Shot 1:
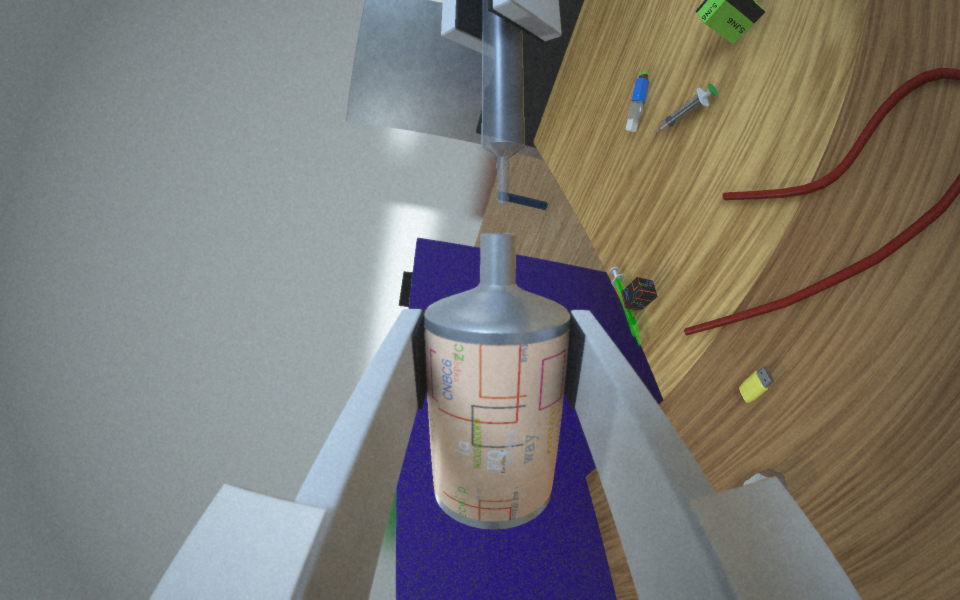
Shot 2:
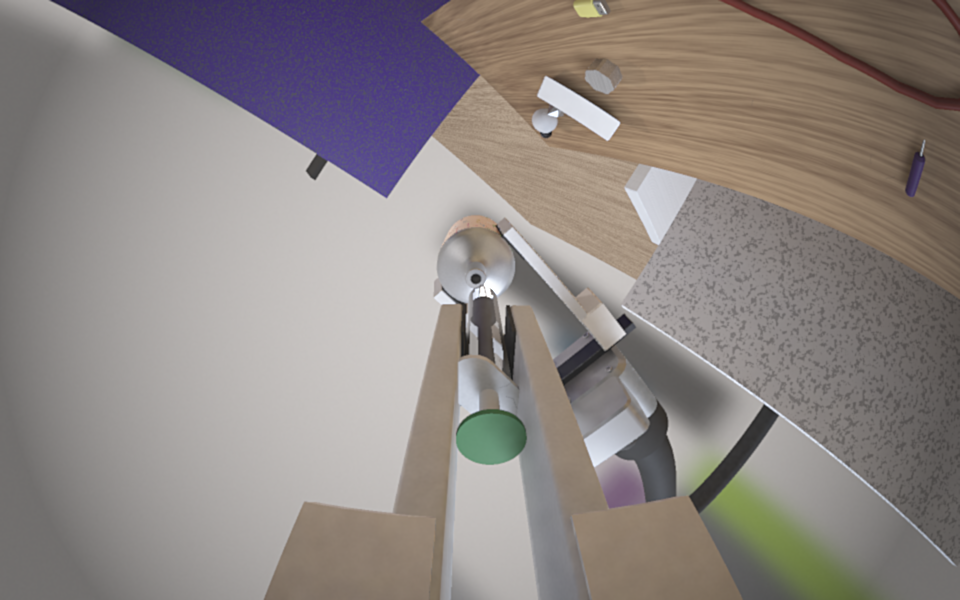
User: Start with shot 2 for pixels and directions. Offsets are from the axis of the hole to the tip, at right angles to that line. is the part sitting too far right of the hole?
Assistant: yes
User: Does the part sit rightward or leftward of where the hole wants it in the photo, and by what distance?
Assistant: Rightward, 2.7 mm
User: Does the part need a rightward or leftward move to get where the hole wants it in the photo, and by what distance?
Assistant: Leftward, 2.7 mm
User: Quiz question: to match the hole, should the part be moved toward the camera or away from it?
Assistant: Toward it
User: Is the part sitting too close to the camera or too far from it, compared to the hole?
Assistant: Too far
